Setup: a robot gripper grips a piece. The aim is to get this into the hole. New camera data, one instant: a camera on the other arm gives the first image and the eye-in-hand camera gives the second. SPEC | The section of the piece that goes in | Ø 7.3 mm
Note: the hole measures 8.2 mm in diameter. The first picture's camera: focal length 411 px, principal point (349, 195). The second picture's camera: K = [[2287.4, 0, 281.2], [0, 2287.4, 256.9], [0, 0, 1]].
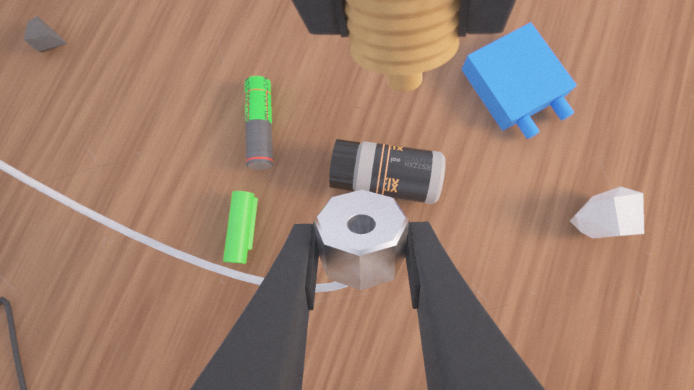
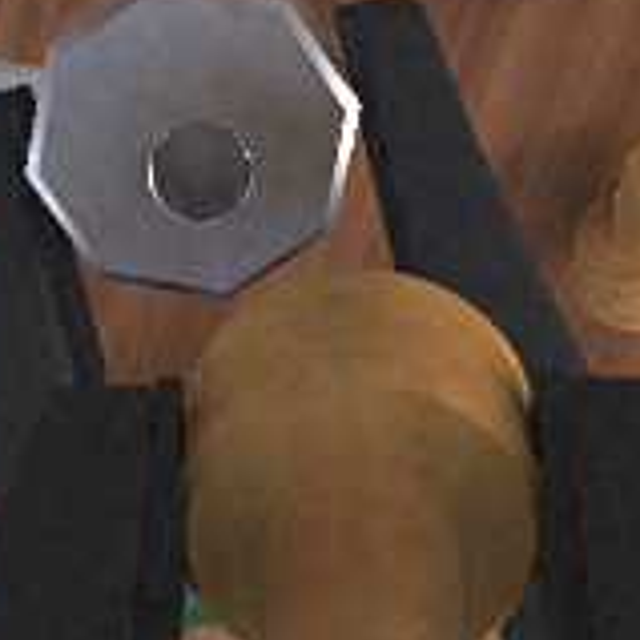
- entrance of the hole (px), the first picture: (361, 223)
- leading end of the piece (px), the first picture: (404, 81)
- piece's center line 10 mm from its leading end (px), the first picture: (403, 36)
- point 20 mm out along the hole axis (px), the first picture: (360, 167)
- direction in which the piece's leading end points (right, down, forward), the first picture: [0.12, 0.64, 0.76]
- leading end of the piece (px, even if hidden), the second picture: (356, 359)
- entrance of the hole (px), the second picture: (201, 172)
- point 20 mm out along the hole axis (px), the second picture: (197, 233)
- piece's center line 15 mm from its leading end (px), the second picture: (359, 482)
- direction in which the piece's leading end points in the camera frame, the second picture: [0.02, -0.43, 0.90]
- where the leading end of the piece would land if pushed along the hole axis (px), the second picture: (328, 194)
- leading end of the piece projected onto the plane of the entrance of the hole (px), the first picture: (396, 233)
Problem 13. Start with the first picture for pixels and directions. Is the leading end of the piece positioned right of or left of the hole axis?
right
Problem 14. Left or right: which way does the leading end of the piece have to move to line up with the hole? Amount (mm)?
9.9 mm left
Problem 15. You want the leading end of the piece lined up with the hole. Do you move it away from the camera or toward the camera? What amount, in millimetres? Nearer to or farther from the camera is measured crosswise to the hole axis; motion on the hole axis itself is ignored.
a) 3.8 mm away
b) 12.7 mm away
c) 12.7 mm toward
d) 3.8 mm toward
a
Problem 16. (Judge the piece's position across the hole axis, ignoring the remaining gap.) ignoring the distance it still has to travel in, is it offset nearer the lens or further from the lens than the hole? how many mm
nearer the lens, 3.8 mm
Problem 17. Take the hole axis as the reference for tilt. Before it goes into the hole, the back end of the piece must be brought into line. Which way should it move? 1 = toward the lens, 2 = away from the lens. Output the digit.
2
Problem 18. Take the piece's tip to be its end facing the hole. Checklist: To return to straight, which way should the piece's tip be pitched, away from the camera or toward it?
The tip should be pitched 10° toward the camera.
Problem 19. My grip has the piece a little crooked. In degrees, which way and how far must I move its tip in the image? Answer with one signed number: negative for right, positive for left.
4°
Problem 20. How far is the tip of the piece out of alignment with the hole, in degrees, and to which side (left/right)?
4 degrees, right
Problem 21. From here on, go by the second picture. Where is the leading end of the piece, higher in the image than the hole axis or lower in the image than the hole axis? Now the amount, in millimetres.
1.9 mm lower
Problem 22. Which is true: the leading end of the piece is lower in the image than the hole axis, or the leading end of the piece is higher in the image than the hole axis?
lower
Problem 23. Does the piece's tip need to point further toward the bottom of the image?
Yes
